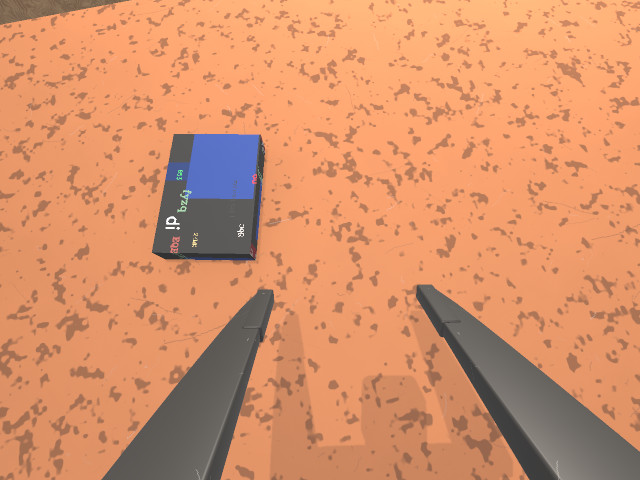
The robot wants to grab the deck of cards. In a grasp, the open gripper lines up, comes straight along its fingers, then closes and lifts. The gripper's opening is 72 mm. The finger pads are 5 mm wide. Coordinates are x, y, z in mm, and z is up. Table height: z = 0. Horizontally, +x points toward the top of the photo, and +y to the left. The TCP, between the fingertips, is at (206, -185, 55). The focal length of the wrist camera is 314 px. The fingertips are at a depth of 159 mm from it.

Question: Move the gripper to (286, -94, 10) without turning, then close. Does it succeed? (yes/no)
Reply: yes
